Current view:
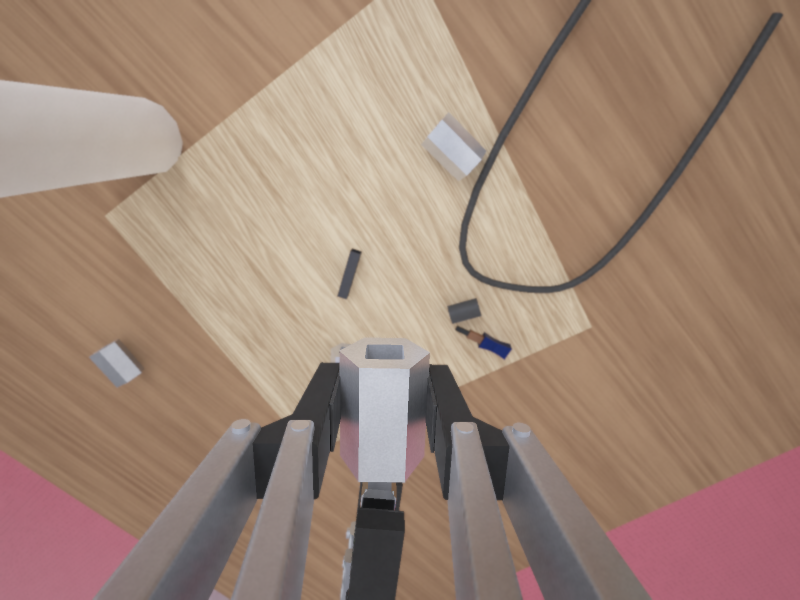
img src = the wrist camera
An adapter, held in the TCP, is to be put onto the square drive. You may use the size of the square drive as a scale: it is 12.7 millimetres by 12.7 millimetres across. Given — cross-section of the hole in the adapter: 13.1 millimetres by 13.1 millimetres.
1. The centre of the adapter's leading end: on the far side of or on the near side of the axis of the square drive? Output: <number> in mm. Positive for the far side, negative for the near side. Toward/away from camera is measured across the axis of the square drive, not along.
2.1
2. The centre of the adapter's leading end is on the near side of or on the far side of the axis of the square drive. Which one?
Far side
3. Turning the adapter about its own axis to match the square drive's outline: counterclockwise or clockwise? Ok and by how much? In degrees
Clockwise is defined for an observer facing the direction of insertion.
0°
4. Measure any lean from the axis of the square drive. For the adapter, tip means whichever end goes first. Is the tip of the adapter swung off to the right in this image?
Yes.
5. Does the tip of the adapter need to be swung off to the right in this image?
No.
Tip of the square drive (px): [379, 481]
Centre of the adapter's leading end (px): [382, 456]
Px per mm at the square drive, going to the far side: 1.9
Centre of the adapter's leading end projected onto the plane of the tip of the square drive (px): [379, 477]
